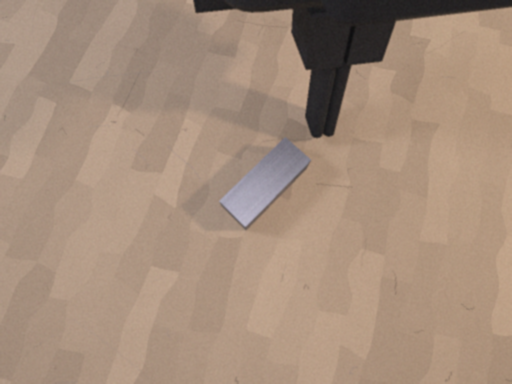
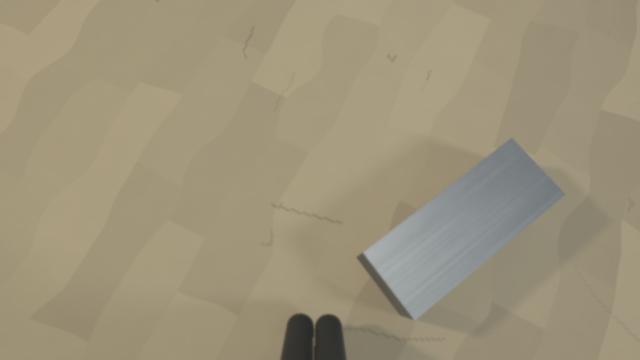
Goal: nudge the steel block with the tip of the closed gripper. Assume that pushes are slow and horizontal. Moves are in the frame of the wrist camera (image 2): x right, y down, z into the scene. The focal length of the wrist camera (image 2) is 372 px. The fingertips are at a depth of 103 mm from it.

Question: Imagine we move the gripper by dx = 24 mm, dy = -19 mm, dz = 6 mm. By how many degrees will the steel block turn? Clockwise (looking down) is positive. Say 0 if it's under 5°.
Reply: 0

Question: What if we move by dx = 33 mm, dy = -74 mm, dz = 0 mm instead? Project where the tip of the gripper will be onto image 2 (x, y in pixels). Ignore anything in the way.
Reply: (431, 84)
